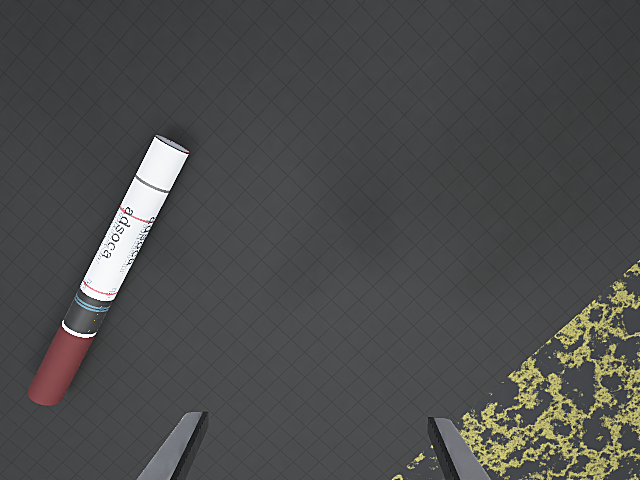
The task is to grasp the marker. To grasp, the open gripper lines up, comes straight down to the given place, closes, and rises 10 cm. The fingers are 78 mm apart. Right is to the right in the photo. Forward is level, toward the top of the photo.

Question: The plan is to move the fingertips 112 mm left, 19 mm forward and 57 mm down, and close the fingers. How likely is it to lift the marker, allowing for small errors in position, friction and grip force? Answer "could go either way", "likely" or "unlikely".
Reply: could go either way
